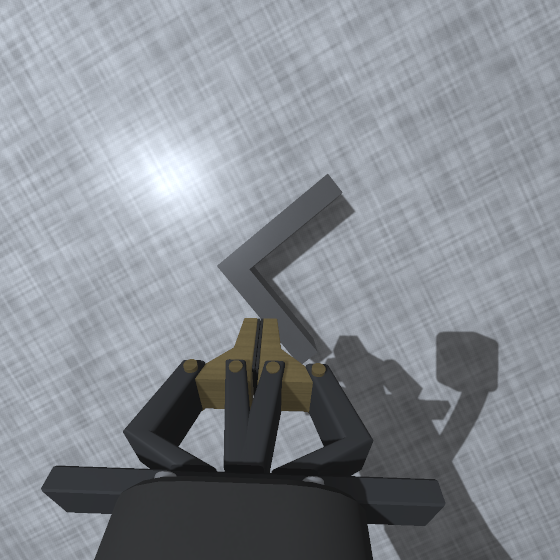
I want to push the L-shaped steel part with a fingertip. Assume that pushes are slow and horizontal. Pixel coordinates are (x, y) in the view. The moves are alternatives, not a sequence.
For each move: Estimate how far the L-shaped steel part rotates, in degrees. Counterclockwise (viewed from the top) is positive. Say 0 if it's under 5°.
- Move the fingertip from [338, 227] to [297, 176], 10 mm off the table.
34
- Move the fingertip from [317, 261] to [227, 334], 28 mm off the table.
-26
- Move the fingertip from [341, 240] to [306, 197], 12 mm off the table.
22
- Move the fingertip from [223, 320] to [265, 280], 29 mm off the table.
0
